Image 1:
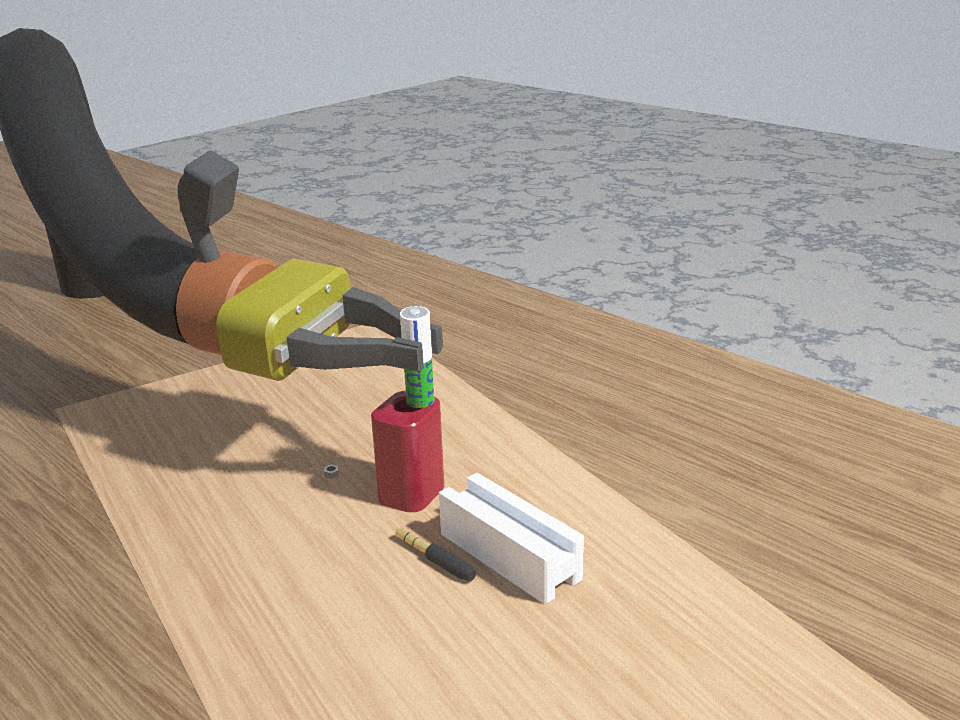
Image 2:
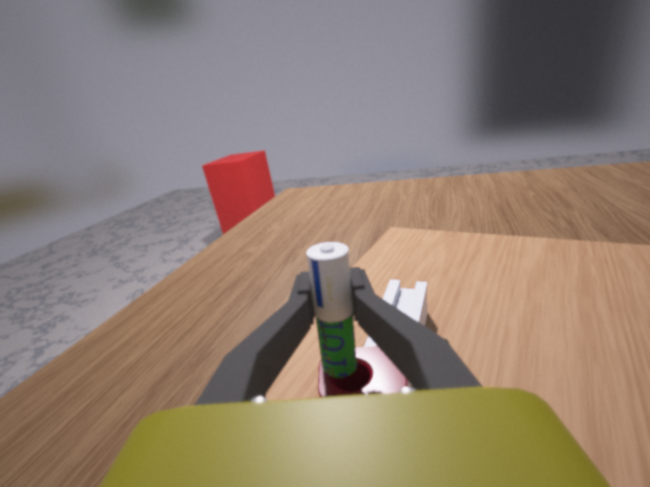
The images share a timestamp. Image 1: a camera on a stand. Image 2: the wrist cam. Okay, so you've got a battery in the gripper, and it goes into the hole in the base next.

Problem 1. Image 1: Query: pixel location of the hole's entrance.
(408, 403)
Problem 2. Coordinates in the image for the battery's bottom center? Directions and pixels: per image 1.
(420, 400)
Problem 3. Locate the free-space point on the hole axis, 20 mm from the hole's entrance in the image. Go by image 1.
(406, 376)
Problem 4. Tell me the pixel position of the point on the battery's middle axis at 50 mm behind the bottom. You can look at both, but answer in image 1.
(416, 333)
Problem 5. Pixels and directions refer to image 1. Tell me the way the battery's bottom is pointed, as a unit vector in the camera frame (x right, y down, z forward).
[0.03, 0.87, 0.50]
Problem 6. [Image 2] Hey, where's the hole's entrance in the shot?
(351, 373)
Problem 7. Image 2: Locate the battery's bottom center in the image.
(339, 364)
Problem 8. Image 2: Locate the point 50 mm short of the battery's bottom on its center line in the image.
(330, 279)
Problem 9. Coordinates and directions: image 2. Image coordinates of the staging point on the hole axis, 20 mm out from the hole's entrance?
(346, 342)
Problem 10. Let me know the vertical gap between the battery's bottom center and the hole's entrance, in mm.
1 mm
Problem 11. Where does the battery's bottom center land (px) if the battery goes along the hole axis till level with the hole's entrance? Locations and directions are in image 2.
(339, 365)
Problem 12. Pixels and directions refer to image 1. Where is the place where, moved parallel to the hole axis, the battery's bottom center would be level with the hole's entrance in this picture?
(420, 401)
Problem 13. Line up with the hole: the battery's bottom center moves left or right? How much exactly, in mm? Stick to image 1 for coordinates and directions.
left, 8 mm
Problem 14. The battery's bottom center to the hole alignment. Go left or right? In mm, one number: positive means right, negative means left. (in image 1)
-8
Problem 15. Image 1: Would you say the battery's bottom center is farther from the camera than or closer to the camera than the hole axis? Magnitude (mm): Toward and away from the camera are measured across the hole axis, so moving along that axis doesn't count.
farther, 2 mm
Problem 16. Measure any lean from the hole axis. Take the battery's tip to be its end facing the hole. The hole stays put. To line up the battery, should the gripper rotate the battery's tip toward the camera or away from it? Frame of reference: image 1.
Rotate the tip 3° toward the camera.
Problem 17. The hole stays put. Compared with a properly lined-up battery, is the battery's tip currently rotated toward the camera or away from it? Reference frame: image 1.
The tip is rotated 3° away from the camera.
